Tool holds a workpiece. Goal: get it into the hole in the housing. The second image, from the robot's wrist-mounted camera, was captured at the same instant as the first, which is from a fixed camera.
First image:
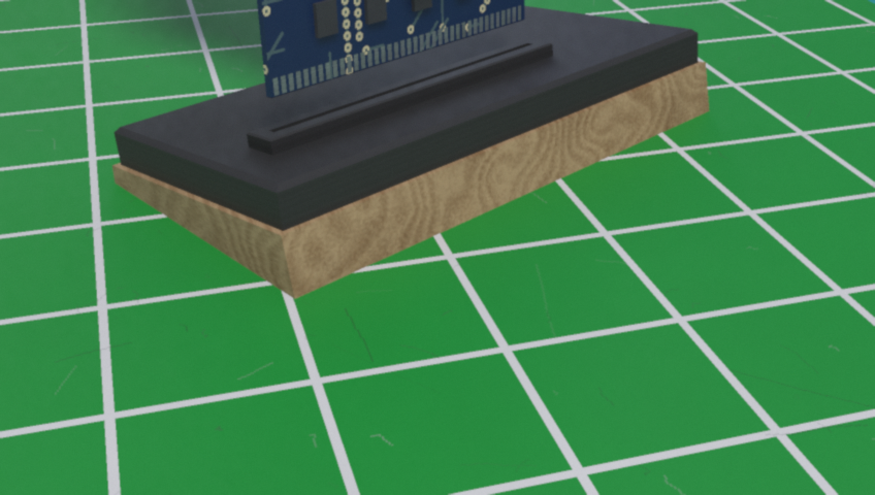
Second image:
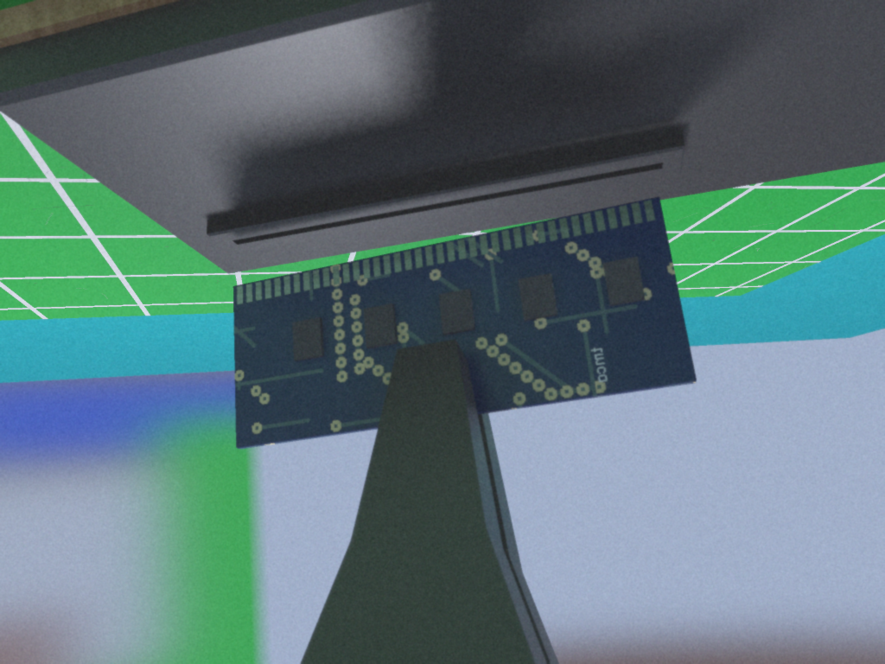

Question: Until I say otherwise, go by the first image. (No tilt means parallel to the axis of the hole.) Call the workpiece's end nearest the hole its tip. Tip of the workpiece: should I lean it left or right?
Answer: Right.
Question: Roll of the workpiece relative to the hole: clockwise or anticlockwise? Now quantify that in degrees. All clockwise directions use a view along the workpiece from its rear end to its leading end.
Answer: 3 deg anticlockwise
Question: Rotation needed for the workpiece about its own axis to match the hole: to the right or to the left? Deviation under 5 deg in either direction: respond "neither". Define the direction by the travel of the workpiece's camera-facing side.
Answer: neither
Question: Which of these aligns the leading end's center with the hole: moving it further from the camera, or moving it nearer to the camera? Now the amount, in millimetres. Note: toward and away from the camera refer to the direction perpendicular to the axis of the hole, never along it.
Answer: 1.5 mm further
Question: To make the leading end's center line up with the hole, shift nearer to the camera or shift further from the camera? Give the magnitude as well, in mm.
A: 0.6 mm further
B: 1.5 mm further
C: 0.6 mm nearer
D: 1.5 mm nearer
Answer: B
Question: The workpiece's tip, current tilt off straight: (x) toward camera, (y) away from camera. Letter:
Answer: y
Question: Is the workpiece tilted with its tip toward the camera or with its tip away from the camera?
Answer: It's tilted 2° with its tip away from the camera.
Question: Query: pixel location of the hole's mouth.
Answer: (412, 83)
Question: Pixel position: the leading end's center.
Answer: (407, 54)
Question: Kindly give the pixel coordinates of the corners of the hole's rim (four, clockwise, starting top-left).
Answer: (274, 128), (523, 44), (529, 45), (279, 130)
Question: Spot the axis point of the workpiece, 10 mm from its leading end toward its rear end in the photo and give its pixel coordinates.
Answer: (406, 11)
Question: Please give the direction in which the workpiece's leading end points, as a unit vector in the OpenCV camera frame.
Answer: [0.03, 0.90, 0.44]
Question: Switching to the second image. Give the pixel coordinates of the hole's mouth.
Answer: (434, 206)
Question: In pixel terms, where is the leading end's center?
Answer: (430, 245)
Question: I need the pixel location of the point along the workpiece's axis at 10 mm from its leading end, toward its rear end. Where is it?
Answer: (436, 298)
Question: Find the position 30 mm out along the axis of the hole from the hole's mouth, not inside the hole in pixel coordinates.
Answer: (444, 366)
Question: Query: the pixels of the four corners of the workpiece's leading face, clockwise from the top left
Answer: (241, 283), (648, 198), (648, 202), (245, 286)
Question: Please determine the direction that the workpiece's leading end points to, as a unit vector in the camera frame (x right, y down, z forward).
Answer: [-0.10, -0.96, 0.27]
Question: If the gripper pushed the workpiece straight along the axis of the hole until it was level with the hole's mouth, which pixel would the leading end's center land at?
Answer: (428, 210)
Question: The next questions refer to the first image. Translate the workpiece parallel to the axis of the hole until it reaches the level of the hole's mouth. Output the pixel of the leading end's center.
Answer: (410, 85)
